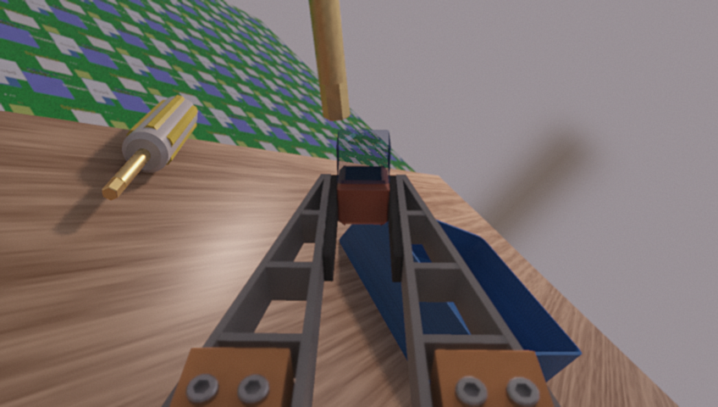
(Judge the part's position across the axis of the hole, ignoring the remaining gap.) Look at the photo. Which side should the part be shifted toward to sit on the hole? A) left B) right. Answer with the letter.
B
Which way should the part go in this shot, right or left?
It should go right.
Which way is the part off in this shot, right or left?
It's off to the left.
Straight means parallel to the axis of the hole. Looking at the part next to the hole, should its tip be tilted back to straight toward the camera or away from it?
Its tip should be tilted back away from the camera.
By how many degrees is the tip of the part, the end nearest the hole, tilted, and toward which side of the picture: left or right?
5° to the right
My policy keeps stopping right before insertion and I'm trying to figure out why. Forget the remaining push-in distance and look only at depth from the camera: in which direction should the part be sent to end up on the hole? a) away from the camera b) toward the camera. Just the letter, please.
b
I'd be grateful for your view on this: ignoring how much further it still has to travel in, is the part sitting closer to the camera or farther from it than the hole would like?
farther
